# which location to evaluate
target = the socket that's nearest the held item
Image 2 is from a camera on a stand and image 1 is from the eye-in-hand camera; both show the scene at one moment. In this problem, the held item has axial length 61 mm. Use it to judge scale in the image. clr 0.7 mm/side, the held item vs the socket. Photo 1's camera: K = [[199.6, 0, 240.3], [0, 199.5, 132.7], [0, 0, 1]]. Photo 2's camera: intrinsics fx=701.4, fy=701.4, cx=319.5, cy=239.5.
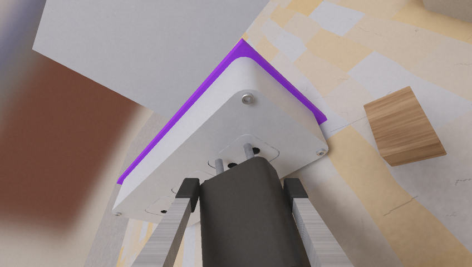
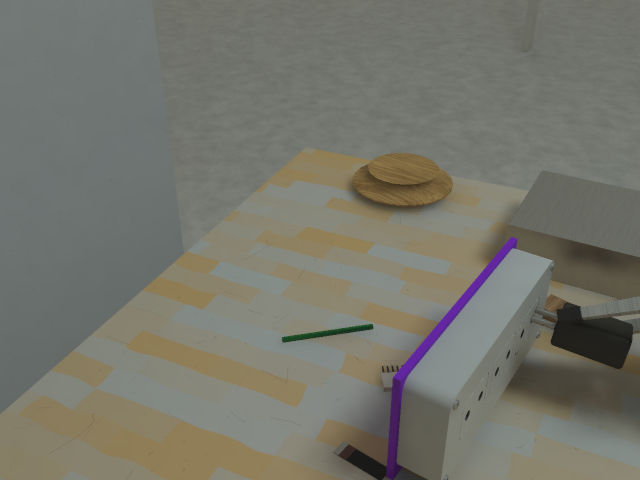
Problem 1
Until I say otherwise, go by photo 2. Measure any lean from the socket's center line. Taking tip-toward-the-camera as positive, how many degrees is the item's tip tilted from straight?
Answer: 8 degrees
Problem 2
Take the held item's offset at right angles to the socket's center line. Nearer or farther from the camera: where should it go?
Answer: farther
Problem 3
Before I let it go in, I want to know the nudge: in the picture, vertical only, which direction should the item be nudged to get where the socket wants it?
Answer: Down
